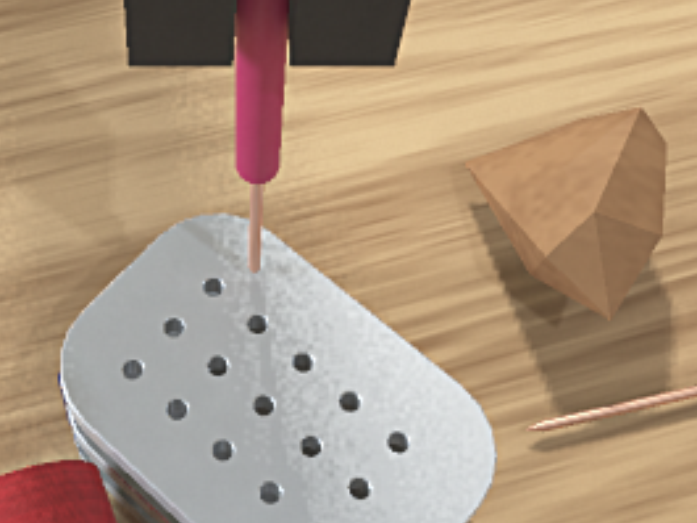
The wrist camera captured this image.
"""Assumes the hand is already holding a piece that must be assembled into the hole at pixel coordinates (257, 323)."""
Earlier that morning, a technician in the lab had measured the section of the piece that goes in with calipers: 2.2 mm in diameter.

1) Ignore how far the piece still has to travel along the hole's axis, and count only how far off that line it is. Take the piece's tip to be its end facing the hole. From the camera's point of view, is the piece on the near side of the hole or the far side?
The far side.
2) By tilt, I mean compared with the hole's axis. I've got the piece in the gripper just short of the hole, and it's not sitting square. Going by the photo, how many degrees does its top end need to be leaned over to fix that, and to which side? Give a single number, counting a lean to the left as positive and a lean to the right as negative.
-2°
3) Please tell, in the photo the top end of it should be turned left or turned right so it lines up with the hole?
right
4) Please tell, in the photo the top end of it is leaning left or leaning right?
left
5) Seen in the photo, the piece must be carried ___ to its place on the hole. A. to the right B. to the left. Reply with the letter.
A
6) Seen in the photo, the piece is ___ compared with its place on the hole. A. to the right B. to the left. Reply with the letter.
B
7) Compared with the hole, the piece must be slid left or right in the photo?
Right
